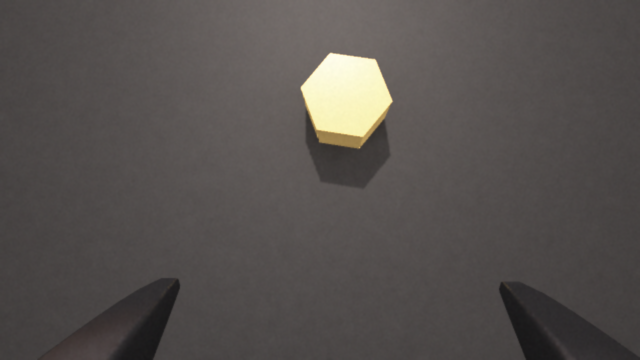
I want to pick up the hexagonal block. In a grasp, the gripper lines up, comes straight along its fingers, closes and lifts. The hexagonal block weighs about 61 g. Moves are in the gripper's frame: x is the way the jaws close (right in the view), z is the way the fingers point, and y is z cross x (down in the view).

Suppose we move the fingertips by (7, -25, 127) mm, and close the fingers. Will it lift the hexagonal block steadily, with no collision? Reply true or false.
true

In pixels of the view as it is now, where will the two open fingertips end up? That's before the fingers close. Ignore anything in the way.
(259, 102) and (437, 99)

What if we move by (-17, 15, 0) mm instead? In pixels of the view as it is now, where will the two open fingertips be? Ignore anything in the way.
(142, 312) and (441, 316)
